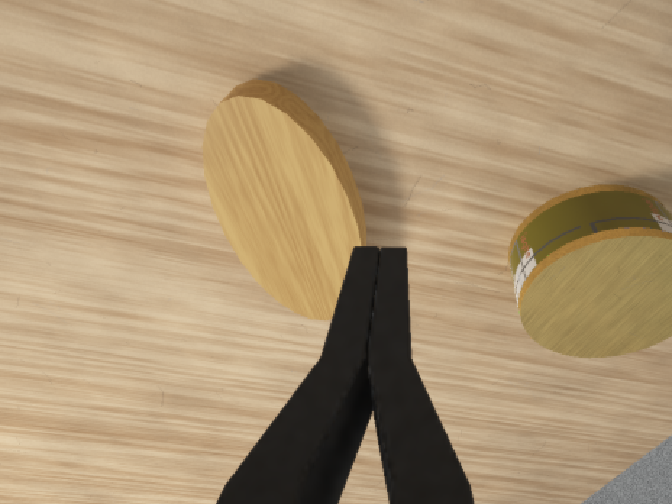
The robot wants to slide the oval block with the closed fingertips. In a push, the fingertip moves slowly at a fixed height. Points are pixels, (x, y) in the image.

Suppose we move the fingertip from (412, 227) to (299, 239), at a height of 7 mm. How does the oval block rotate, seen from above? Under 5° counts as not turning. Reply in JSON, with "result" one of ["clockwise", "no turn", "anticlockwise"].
{"result": "clockwise"}
